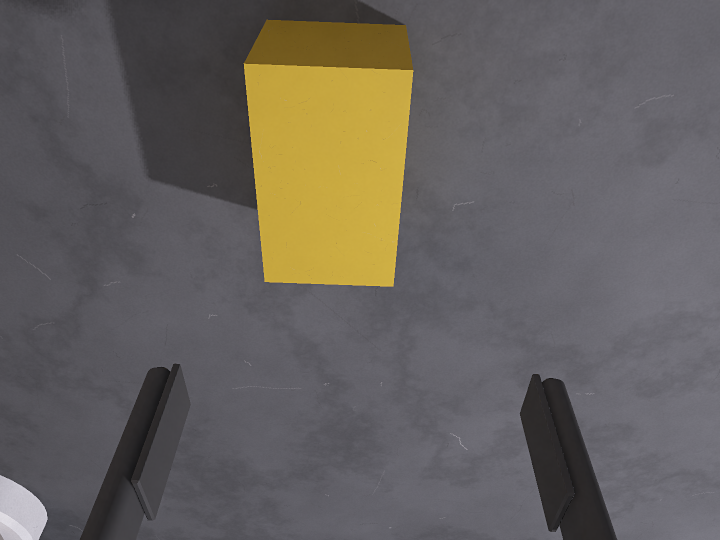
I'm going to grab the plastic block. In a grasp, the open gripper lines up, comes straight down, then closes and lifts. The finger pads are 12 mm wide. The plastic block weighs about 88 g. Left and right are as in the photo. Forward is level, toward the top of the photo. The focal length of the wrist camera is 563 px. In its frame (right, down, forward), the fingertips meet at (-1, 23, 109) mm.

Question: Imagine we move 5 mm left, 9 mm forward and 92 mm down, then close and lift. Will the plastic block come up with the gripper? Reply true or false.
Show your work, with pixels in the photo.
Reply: Open fingertips: (241, 133) and (453, 139)
Their height above the table: 6 mm
Way in: clear.
The fingers overlap it by 31 mm from their tips.
Width at the pads: 39 mm
Once gripped, the pads press on it head-on.
Weight: about 88 g
Center of mass: (332, 158), 2 mm horizontally from the middle of where it's gripped
The pads can hold that.
Answer: true

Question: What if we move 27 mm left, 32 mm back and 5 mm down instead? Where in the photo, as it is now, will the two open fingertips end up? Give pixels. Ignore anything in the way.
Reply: (105, 454) and (384, 462)

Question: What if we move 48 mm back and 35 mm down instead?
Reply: (248, 397) and (470, 403)

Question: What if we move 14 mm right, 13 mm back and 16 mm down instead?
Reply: (275, 368) and (562, 376)

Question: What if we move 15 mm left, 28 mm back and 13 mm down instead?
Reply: (159, 417) and (430, 424)

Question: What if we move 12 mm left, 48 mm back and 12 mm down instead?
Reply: (189, 466) and (439, 474)

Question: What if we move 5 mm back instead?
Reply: (191, 399) and (520, 408)
